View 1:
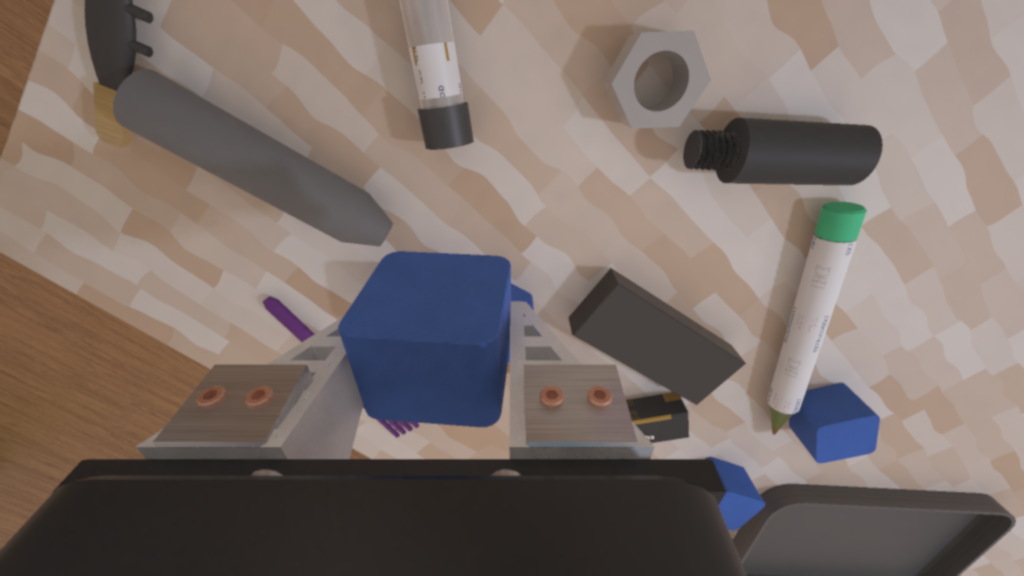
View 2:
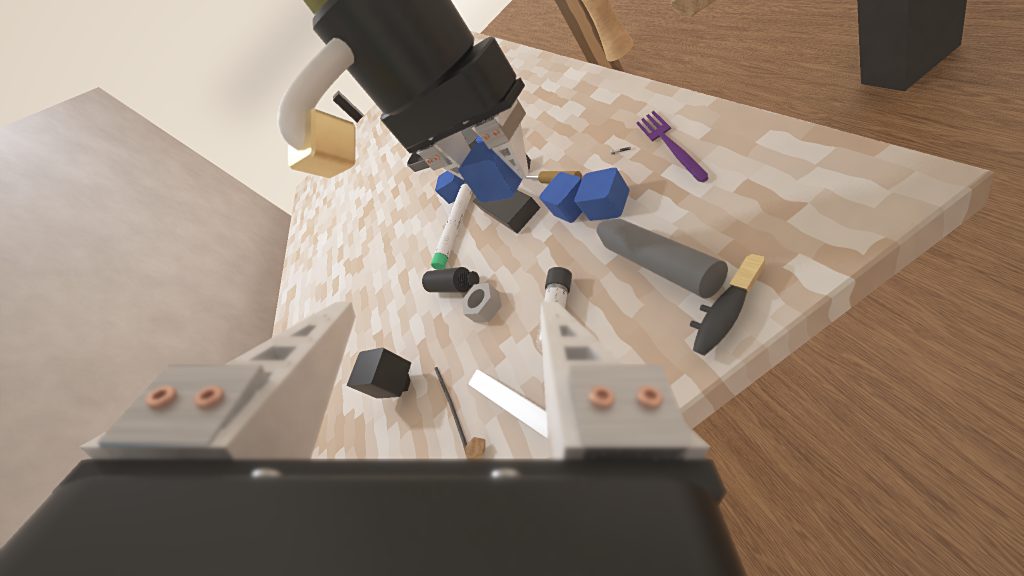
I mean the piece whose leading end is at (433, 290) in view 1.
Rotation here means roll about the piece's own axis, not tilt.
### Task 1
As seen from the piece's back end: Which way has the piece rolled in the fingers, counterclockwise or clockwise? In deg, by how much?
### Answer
Counterclockwise, 5.1°
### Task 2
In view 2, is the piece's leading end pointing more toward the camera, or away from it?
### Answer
Toward
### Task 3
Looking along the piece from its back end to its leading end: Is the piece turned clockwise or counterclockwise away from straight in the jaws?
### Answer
Counterclockwise
